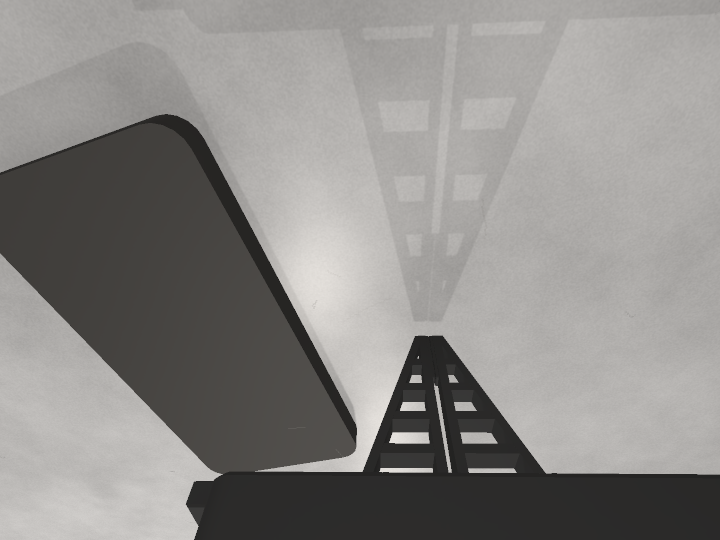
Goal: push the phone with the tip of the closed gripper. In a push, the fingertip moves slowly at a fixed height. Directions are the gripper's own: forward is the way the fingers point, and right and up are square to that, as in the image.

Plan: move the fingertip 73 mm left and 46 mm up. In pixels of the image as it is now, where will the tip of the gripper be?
(195, 231)

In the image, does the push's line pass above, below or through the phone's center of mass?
Above it

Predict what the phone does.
It slides, and turns counterclockwise by about 15° (seen from above).
